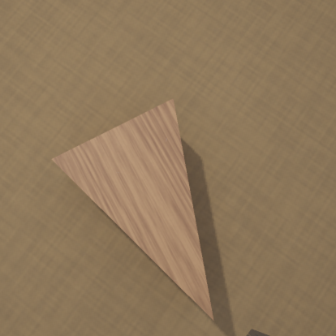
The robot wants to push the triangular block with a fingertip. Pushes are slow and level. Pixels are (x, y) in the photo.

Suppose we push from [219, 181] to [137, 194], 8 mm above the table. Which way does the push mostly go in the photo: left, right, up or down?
left

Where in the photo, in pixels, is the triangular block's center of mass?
[143, 192]

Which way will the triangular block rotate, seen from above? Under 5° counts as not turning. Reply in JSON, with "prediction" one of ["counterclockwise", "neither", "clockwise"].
{"prediction": "neither"}
